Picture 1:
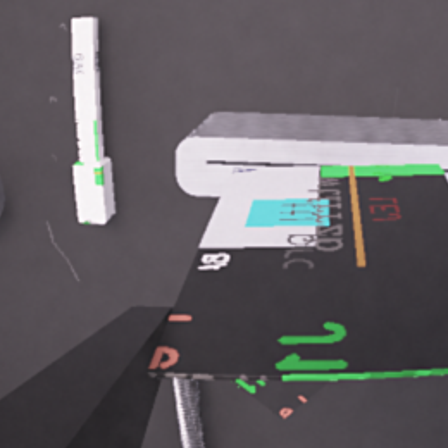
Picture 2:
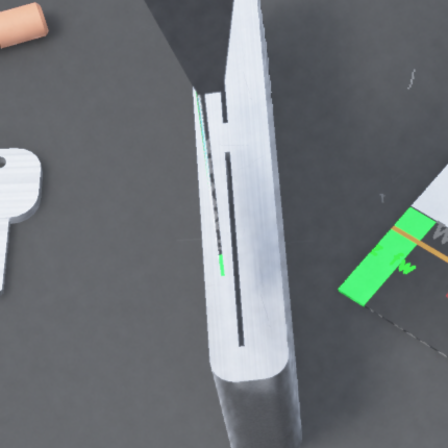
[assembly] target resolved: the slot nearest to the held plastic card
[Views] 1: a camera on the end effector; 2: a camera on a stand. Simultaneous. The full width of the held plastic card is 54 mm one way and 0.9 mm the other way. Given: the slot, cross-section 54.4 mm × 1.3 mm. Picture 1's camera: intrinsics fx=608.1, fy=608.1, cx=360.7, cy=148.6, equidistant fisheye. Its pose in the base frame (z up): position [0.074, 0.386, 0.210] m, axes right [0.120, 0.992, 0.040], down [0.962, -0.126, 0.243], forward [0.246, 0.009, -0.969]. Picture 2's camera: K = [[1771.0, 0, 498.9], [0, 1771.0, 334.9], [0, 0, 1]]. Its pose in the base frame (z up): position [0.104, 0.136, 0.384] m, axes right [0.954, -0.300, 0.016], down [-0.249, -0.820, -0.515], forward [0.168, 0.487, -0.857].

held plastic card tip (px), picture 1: (336,167)
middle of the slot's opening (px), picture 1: (300,165)
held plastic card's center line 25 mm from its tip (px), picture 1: (338,203)
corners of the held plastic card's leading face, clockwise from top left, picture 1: (239,167), (433,163), (433,166), (239,170)
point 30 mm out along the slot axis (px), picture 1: (293,199)
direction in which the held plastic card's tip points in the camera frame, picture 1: [-0.05, -0.30, 0.95]
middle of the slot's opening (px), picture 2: (234,245)
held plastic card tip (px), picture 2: (209,179)
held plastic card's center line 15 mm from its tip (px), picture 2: (204,137)
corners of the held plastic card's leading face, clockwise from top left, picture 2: (195,92), (199,92), (224,271), (220,271)
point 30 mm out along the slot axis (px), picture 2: (218,168)
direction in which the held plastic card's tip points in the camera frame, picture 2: [-0.07, 0.53, 0.84]
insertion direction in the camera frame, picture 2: [-0.02, 0.52, 0.86]
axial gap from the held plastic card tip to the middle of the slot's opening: 13 mm
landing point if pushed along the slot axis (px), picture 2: (216,211)
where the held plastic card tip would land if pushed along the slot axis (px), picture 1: (336,154)

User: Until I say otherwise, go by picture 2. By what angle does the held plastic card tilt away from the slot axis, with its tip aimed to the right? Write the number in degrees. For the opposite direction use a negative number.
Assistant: -3.3

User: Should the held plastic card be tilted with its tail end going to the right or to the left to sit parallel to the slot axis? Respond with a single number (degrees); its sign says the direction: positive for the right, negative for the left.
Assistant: -3.3

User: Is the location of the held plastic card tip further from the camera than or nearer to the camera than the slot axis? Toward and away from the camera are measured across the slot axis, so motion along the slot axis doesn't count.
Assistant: further

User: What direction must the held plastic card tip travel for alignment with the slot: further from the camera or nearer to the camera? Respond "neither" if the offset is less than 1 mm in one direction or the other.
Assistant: nearer

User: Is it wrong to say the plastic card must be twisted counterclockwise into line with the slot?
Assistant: Yes

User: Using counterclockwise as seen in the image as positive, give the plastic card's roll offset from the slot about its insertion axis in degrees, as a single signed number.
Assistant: 3.3

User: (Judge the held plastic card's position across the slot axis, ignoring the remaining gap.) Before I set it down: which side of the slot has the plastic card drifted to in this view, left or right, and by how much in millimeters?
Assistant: Left, 2 millimeters

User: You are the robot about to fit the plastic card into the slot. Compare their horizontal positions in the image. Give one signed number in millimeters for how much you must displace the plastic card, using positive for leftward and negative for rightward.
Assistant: -2 mm

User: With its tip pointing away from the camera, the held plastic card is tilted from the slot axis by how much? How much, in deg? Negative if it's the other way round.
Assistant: -0.4

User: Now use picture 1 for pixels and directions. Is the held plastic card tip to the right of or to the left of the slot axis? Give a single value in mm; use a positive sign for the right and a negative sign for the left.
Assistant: 10

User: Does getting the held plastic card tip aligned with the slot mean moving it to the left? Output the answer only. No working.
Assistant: yes
